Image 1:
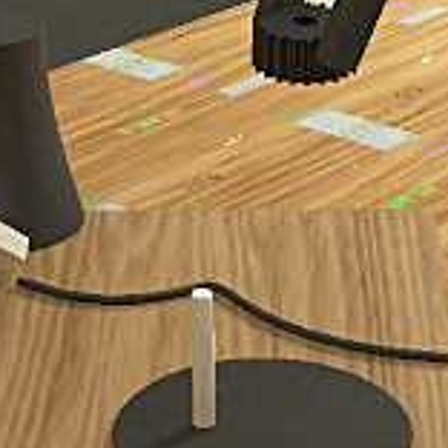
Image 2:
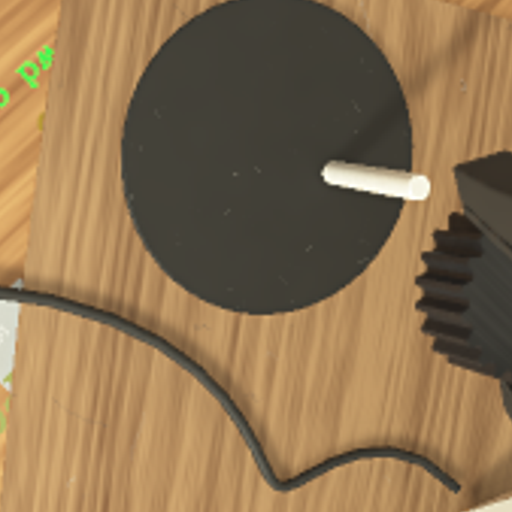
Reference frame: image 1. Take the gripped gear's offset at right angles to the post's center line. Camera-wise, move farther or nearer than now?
Nearer
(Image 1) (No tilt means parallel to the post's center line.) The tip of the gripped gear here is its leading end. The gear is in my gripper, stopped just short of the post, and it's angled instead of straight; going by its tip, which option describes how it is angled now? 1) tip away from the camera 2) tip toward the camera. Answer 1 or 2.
1
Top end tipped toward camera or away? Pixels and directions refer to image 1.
toward
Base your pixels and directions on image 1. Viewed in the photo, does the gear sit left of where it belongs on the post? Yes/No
No
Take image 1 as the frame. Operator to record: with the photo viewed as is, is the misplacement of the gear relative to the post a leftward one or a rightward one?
Rightward
